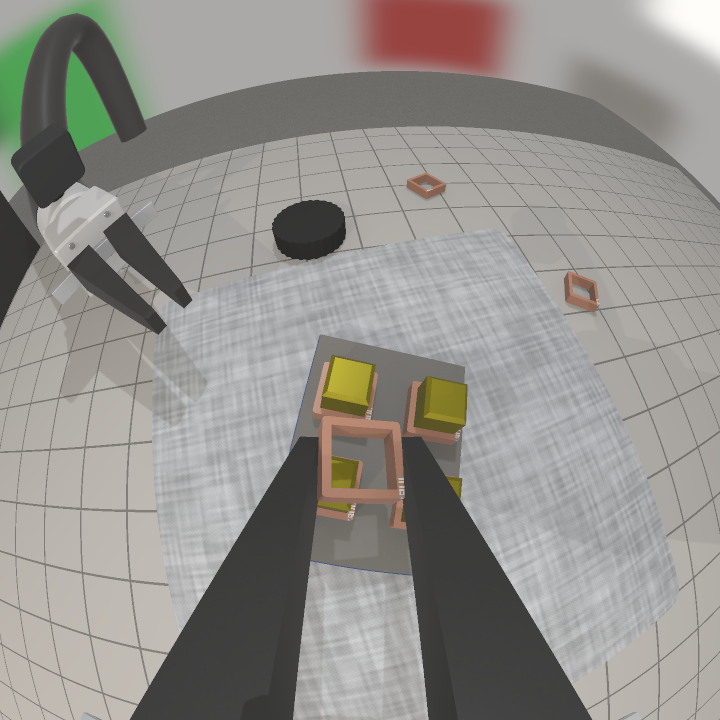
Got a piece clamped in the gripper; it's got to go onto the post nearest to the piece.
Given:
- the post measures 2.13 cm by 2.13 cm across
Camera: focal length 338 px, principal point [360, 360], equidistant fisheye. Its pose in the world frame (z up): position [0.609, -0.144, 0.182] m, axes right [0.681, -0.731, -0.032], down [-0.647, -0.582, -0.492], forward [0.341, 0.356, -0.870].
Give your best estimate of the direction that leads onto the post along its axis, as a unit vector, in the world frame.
[-0.09, 0.14, -0.99]

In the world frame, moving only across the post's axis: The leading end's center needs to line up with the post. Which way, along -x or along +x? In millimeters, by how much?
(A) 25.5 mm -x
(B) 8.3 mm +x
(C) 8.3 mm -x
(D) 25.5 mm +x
C

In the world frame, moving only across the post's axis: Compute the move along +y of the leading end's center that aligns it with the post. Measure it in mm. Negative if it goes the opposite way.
3.9

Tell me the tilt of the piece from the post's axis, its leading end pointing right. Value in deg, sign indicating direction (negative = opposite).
-8

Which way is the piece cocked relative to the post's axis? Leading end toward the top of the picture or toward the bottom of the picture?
Down

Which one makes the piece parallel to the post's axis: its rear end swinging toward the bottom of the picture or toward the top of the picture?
Down

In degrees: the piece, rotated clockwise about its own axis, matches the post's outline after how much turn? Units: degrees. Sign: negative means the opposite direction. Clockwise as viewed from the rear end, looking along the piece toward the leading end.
10

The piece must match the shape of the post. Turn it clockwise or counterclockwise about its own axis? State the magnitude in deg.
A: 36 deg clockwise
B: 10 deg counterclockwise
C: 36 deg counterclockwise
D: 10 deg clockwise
D

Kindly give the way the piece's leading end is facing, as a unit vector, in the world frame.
[-0.29, 0.15, -0.95]

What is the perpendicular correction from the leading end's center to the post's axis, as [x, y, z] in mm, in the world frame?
[-8.3, 3.9, 1.4]

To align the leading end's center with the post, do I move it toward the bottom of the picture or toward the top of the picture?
Down

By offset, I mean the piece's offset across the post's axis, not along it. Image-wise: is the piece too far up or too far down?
Too far up

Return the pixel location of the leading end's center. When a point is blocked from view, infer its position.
[356, 465]

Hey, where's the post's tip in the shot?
[329, 480]

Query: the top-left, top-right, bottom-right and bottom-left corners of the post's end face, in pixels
[312, 455], [354, 464], [346, 505], [303, 496]

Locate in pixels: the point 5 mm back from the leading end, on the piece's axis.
[360, 460]

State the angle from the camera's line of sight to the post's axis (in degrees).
8

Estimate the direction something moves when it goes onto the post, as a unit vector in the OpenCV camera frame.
[-0.14, 0.46, 0.88]

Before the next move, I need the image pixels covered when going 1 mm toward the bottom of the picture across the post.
2.4

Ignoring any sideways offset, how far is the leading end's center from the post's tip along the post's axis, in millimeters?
Can't tell exactly when looking along the axis: probably 6 to 21 mm. A look from the side would settle it.

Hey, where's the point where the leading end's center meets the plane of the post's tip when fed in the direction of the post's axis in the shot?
[350, 472]
